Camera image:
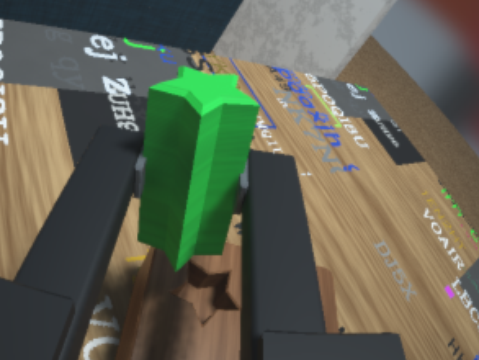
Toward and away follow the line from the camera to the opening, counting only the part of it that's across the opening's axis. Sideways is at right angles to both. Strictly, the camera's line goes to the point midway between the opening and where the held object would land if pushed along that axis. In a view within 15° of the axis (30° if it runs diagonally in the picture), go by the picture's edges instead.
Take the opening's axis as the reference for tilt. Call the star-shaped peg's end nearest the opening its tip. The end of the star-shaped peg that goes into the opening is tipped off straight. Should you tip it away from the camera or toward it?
away
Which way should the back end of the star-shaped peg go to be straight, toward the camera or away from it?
Toward the camera, by 2°.
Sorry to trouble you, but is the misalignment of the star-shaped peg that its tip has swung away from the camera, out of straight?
No
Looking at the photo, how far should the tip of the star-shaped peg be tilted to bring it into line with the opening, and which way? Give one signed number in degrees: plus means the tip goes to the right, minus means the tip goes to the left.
-14°
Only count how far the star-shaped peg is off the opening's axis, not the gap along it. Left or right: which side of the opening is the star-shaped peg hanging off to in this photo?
left
